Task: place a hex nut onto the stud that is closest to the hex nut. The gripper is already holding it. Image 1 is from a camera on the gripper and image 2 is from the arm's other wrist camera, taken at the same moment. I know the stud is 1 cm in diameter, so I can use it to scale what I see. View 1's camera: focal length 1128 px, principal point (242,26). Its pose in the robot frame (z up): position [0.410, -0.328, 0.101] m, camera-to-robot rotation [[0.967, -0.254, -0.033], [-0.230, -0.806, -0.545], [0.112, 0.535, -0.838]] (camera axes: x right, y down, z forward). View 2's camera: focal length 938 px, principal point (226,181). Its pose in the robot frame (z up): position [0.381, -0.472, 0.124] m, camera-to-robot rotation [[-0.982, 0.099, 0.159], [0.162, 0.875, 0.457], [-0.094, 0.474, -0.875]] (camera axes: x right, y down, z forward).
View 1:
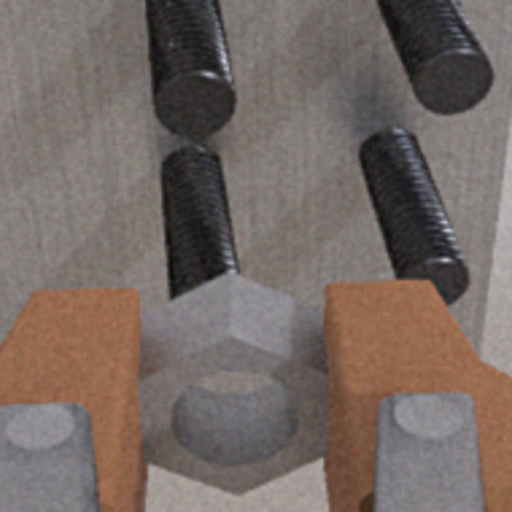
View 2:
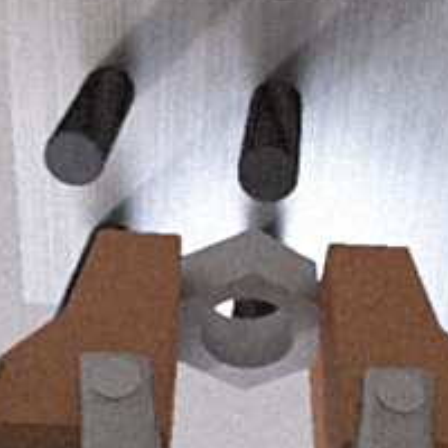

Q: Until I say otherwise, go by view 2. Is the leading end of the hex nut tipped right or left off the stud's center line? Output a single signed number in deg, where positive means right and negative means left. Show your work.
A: Leading end at (247,285)
10 mm back along its center line: (248,344)
If it were straight, that would be at (241,336)
The difference has a component of 8.0 px right
At about 8.87 px/mm, that's 8.0 / 8.87 = 0.9 mm
Its tail end leans asin(0.9 / 10) = 5° that way, so its leading end points left
=> -5
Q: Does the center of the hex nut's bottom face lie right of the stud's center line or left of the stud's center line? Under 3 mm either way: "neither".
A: neither
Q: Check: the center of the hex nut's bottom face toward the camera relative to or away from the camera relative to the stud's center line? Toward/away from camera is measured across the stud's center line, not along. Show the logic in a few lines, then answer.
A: View 2: leading end at (247,285), stud at (267,176)
View 1: leading end at (233,349), stud at (195,106)
Let g be the gap along the axis, d the offset away from view 2's camera, and s the offset to the right in view 2
s ≈ -0.9 mm
In view 2 it looks 13.5 mm out along the axis: 0.47 g + 0.88 d + 0.01 s = 13.5
In view 1 it looks 22.5 mm out along the axis: 0.6 g - 0.8 d - 0.08 s = 22.5
Solving: g = 33.8 mm, d = -2.7 mm
=> toward
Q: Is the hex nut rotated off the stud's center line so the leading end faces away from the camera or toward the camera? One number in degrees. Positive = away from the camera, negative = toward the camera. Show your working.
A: If it were straight, the hex nut would be seen about 35° from end-on
It's seen about 41° from end-on
Its tail end leans 41 - 35 = 6° away from the camera, so its leading end points toward the camera
=> -6
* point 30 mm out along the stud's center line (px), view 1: (220,298)
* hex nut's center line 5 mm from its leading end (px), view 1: (234,389)
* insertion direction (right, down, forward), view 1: [-0.11, -0.53, 0.84]
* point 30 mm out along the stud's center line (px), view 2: (254,288)
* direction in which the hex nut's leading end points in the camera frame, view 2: [0.01, -0.57, 0.82]
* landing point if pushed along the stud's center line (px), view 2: (264,160)
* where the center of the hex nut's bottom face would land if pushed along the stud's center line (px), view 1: (202,125)
